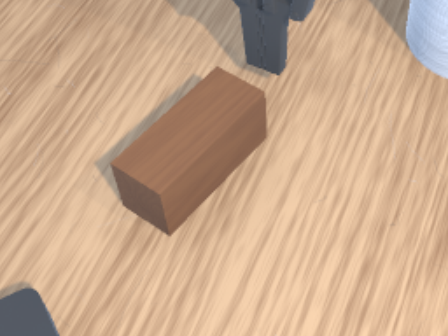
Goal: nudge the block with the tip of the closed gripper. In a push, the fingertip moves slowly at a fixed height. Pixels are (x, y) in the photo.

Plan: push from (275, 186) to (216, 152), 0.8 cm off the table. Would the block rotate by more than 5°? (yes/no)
yes
